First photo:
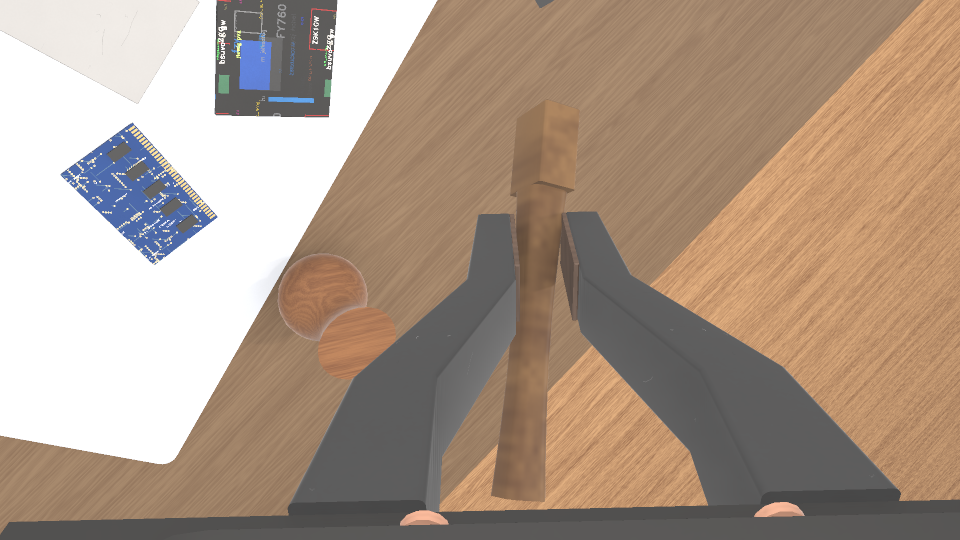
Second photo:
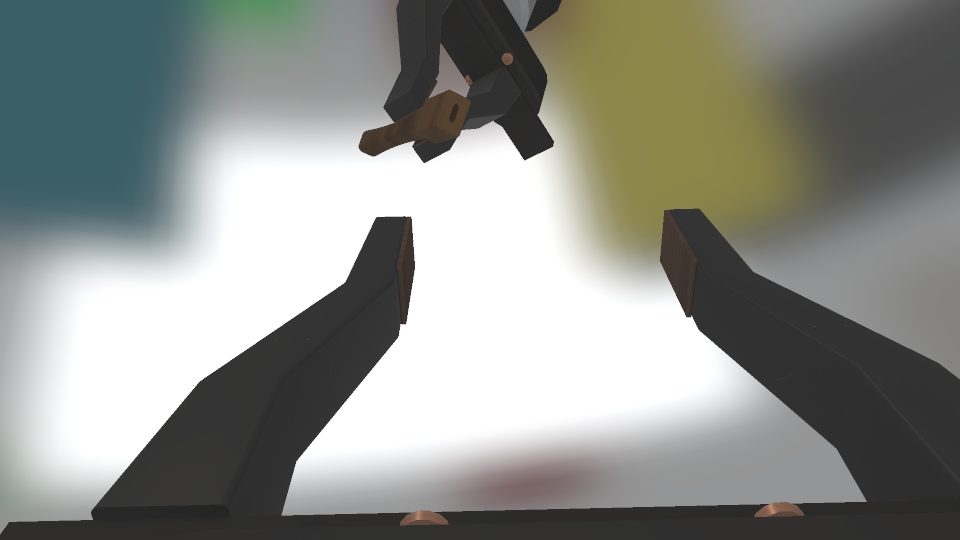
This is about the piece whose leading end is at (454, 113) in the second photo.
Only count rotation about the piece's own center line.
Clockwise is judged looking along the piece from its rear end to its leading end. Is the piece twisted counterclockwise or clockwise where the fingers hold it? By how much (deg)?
clockwise, 28°
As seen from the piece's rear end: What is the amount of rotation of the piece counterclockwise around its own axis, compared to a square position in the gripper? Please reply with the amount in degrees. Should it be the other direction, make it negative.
-28
